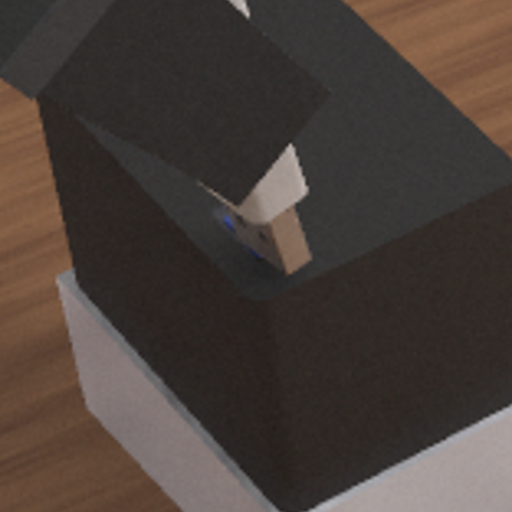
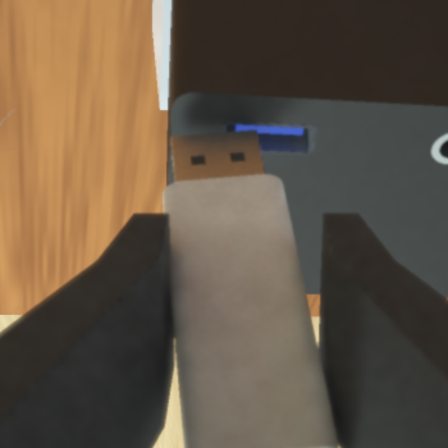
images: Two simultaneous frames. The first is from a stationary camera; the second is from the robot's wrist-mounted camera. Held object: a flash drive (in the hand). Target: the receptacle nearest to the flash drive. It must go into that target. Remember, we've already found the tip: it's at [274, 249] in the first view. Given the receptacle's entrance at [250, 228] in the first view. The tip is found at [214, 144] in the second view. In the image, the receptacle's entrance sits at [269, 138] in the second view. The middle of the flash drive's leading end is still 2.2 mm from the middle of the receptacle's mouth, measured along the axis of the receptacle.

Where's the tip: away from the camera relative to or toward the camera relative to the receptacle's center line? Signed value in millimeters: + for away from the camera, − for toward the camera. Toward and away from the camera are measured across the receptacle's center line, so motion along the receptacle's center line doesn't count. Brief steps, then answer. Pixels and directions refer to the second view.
The second view: tip at [214, 144], receptacle at [269, 138]
The first view: tip at [274, 249], receptacle at [250, 228]
Let g be the gap along the axis, d the offset away from the second view's camera, and s the offset to the right in the second view
s ≈ -7.7 mm
In the second view it looks 0.3 mm out along the axis: 0.72 g + 0.7 d + 0.03 s = 0.3
In the first view it looks 2.9 mm across the axis (right is positive): 0.84 d - 0.54 s = 2.9
Solving: g = 2.2 mm, d = -1.5 mm
Answer: -1.5

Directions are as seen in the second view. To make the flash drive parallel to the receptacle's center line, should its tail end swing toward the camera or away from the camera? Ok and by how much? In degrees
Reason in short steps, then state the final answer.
Tip at [214, 144]
30 mm back along its center line: [238, 307]
If it were straight, that would be at [217, 326]
The difference has a component of 16.0 px toward the camera
At about 4.55 px/mm, that's 16.0 / 4.55 = 3.5 mm
Its tail end leans asin(3.5 / 30) = 7° that way, so its tip points away from the camera
Answer: Away, 7 deg

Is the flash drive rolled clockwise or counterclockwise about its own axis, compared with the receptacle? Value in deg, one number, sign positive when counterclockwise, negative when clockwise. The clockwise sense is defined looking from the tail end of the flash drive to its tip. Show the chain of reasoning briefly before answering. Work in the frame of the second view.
Across its tip, its midline runs from [171, 148] to [257, 141]
Matched to the receptacle, that would run from [171, 144] to [256, 144]
So it's rolled about 6° counterclockwise
Answer: 6

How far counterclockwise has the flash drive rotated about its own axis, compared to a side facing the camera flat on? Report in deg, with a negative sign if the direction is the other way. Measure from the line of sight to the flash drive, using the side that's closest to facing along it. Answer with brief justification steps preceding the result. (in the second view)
Across its tip, its midline runs from [171, 148] to [257, 141]
Square to the camera, that would run from [171, 150] to [257, 138]
So it's rolled about 5° clockwise
Answer: -5

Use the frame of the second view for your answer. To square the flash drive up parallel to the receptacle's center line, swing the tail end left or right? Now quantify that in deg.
Left, 5 deg
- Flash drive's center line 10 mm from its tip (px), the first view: [256, 197]
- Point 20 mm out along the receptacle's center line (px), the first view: [234, 121]
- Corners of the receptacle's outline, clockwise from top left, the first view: [212, 211], [242, 197], [288, 245], [258, 259]
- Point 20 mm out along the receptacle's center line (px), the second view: [276, 250]
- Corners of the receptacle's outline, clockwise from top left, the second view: [227, 123], [314, 128], [309, 152], [224, 148]
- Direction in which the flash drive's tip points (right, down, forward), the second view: [-0.12, -0.76, 0.63]
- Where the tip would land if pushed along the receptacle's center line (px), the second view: [214, 133]
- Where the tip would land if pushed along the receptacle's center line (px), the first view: [276, 260]
